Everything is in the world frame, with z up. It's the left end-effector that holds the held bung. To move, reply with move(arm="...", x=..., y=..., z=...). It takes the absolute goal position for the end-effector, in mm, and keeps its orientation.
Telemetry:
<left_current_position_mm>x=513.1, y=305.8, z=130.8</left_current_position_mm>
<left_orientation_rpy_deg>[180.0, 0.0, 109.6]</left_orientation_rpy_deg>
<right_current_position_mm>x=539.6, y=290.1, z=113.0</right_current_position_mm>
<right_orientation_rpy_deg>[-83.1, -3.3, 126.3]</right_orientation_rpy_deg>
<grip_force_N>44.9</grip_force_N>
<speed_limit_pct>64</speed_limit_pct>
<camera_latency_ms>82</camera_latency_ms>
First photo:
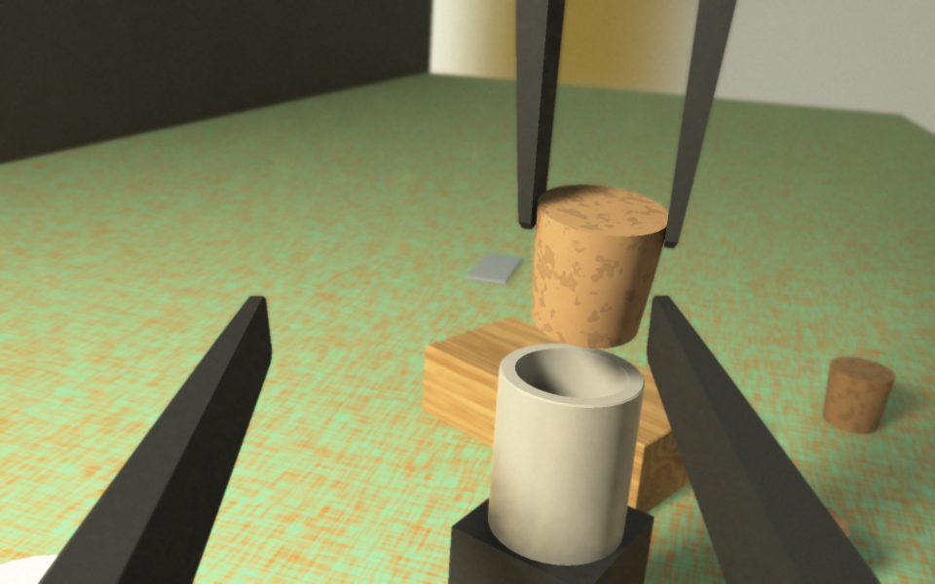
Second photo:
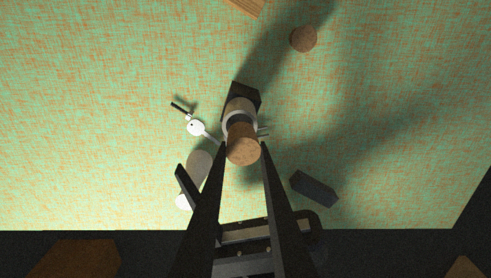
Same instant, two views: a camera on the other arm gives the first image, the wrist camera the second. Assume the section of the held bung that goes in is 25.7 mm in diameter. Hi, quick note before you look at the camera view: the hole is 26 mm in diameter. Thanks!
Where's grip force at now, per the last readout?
44.9 N
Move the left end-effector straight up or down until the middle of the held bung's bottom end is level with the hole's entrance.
move(arm="left", x=513.1, y=305.8, z=117.6)
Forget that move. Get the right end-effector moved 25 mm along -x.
move(arm="right", x=514.6, y=290.1, z=113.0)
